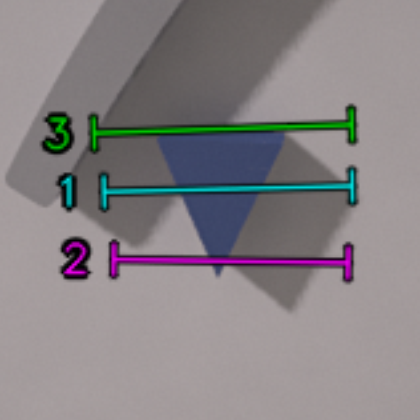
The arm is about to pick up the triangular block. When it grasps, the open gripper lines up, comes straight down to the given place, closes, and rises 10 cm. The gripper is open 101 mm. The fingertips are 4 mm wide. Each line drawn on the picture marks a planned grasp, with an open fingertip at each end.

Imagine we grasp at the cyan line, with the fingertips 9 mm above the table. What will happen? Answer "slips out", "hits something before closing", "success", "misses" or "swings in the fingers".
success
